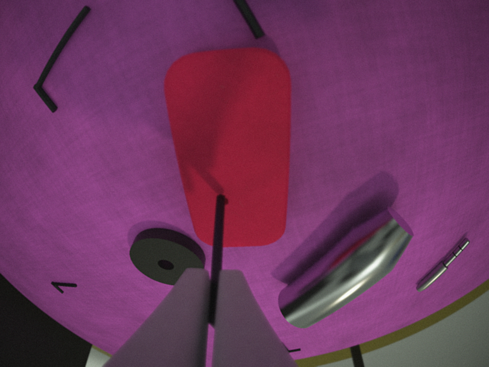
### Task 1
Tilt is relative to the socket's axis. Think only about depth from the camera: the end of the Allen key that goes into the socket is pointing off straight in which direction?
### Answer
Toward the camera
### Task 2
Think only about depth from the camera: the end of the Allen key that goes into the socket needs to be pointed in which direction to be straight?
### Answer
Away from the camera
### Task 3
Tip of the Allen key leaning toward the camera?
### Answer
Yes
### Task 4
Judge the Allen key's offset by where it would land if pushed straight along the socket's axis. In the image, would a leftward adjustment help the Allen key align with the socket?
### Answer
No
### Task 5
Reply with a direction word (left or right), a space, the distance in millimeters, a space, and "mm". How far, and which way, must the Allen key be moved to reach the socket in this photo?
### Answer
right 1 mm
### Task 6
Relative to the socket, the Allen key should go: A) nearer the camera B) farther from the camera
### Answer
B
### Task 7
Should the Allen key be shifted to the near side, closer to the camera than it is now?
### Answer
No
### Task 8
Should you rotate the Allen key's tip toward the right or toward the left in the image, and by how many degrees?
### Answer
Toward the right, 3°
